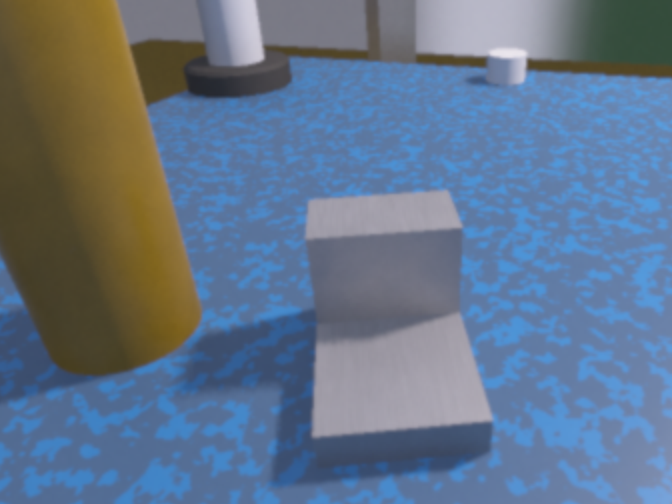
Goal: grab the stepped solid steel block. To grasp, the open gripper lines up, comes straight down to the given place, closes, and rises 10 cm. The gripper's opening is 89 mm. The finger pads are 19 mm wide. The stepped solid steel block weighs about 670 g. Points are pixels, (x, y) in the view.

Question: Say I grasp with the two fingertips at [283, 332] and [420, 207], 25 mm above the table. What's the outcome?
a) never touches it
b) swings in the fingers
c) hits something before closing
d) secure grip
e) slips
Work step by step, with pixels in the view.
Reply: Way in: clear.
The fingers overlap it by 19 mm from their tips.
Width at the pads: 39 mm
Once gripped, the pads press on it about 10° from head-on.
Weight: about 670 g
Center of mass: [388, 305], 16 mm horizontally from the middle of where it's gripped
That's more twist than the pads can resist.
Answer: b
